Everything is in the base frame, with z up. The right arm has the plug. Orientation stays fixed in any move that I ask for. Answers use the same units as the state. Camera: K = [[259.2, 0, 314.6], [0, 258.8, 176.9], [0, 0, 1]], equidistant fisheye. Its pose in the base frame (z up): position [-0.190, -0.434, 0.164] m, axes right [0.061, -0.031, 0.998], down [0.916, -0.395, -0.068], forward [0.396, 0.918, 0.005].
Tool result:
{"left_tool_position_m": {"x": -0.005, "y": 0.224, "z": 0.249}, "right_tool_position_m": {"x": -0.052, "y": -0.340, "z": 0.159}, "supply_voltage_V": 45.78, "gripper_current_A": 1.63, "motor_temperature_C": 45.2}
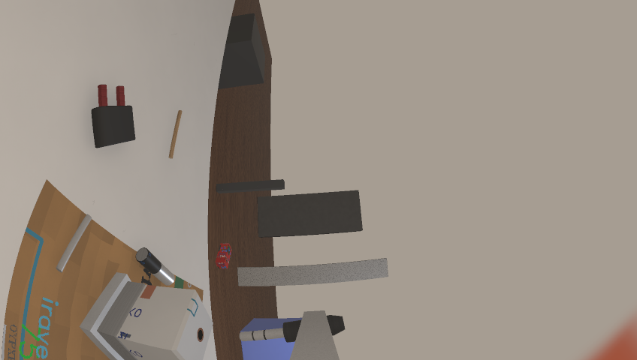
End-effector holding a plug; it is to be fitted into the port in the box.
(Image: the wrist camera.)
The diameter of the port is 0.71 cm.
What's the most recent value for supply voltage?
45.78 V
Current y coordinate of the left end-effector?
0.224
